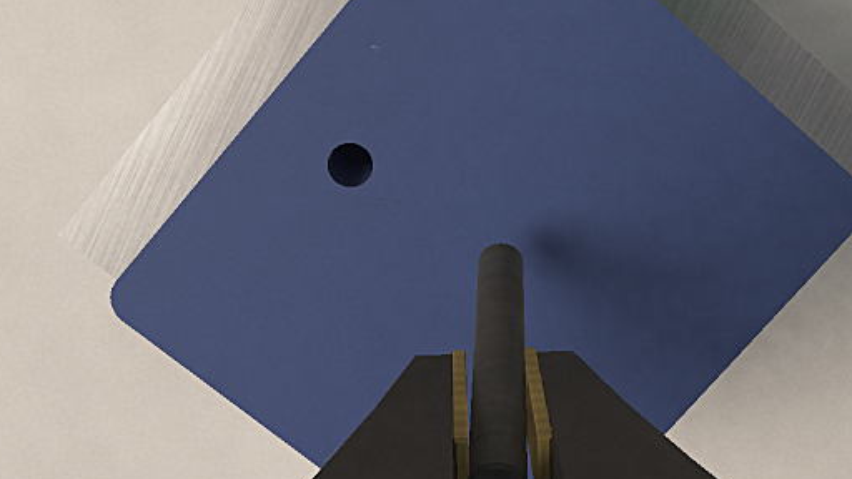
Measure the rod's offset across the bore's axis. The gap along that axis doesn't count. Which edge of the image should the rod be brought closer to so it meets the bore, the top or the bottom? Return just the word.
top
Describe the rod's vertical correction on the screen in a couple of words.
Move it up
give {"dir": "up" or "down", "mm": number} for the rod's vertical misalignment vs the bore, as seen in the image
{"dir": "down", "mm": 9}
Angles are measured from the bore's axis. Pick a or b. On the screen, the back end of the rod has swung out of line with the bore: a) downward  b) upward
a
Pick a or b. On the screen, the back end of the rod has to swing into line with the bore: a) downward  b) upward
b
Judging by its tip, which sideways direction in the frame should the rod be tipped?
Left
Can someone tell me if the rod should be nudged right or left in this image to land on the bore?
It should be nudged left.
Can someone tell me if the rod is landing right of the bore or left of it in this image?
It's landing right of it.
